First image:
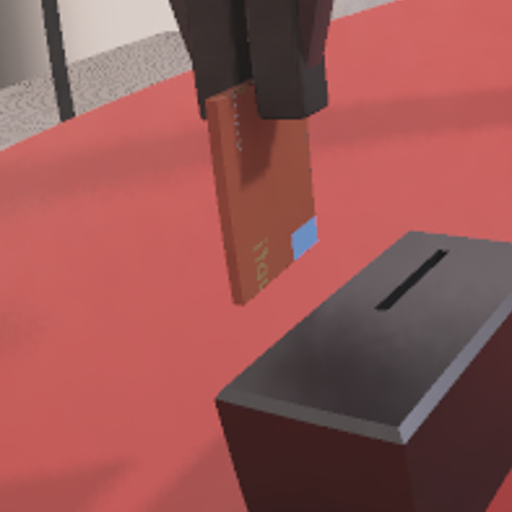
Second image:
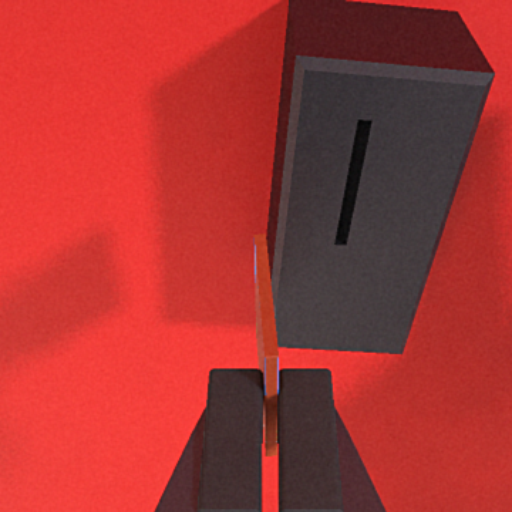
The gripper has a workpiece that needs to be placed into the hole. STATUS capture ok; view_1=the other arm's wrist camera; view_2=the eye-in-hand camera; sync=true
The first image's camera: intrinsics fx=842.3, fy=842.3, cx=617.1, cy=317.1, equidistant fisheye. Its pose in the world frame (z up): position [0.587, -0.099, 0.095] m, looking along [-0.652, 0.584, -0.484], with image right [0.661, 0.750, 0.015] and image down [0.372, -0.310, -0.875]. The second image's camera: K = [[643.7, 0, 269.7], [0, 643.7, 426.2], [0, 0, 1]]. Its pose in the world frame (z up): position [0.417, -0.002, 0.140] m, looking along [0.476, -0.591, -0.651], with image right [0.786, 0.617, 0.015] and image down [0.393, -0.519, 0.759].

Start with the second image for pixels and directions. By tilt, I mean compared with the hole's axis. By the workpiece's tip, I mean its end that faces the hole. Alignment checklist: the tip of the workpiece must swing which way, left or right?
right
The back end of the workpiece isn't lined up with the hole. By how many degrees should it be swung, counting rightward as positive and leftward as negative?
-3°
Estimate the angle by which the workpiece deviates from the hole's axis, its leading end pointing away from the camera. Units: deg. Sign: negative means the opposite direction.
-1
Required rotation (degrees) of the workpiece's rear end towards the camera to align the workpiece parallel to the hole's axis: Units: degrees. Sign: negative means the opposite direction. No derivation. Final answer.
1
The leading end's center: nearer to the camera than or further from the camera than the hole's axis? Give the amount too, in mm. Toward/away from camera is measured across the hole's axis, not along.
14.3 mm further
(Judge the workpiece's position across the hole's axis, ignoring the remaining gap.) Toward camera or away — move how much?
14.3 mm toward the camera.
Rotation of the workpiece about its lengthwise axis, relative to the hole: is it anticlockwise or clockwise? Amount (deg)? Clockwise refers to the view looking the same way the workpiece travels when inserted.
5 deg anticlockwise
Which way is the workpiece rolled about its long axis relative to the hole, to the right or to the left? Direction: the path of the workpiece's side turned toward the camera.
left
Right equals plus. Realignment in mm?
18.6 mm
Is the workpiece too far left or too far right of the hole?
left
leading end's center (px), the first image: (277, 271)
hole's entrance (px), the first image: (414, 278)
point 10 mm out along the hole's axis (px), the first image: (408, 225)
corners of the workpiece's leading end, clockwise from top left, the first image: (233, 305), (307, 240), (318, 241), (244, 307)
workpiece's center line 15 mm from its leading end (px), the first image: (267, 184)
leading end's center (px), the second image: (260, 288)
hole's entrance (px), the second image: (351, 187)
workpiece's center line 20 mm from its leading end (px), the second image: (267, 359)
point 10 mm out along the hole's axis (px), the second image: (357, 217)
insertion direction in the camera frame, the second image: [-0.02, -0.76, 0.65]
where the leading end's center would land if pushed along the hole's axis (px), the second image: (260, 264)
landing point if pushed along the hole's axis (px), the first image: (285, 313)
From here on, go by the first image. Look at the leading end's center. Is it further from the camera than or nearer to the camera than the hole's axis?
nearer
